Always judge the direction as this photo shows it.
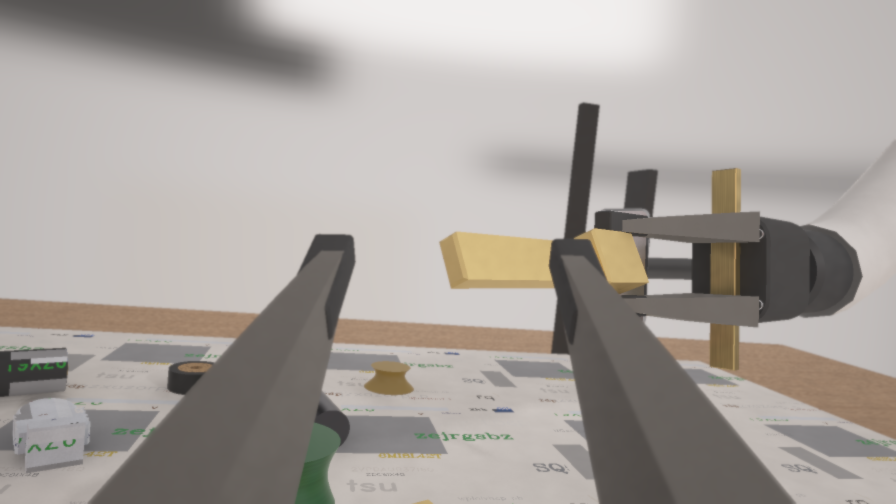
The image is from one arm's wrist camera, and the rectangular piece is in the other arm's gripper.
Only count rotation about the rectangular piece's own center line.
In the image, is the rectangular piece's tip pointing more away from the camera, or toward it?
toward

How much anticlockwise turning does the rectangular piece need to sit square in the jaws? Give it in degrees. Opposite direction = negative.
-22

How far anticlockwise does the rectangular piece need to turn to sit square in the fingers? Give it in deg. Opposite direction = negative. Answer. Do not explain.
-22
